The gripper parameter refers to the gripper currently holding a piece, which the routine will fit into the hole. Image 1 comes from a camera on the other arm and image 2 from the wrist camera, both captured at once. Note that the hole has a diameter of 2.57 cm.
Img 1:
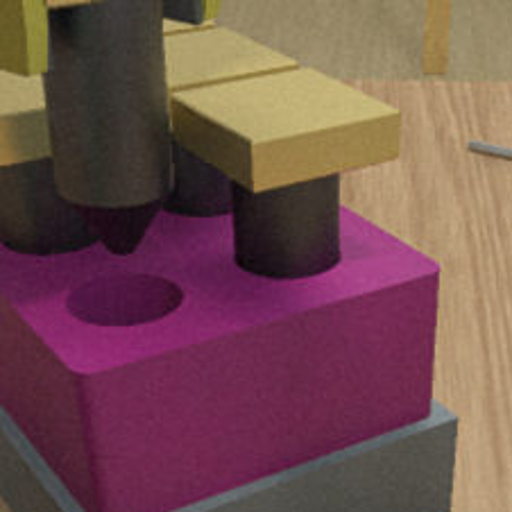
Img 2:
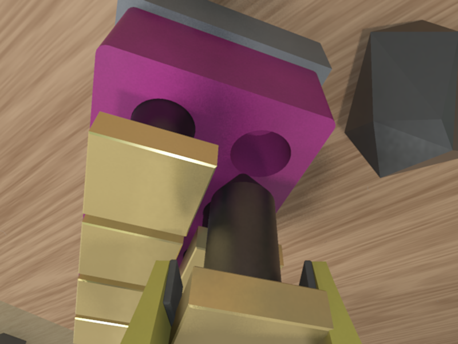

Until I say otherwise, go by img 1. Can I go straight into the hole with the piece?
No. Move the piece 0.1 cm left and 1.0 cm toward the camera. Then guide it straight in.
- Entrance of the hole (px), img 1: (124, 299)
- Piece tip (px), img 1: (122, 250)
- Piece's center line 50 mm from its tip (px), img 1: (97, 10)
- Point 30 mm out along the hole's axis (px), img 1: (108, 164)
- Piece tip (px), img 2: (243, 178)
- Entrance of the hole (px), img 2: (260, 155)
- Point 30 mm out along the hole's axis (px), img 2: (264, 209)
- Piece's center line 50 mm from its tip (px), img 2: (241, 289)
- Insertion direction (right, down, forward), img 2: [0.02, -0.68, 0.74]
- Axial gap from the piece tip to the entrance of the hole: 0.7 cm
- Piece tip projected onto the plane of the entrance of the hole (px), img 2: (242, 167)
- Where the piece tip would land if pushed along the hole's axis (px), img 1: (125, 278)
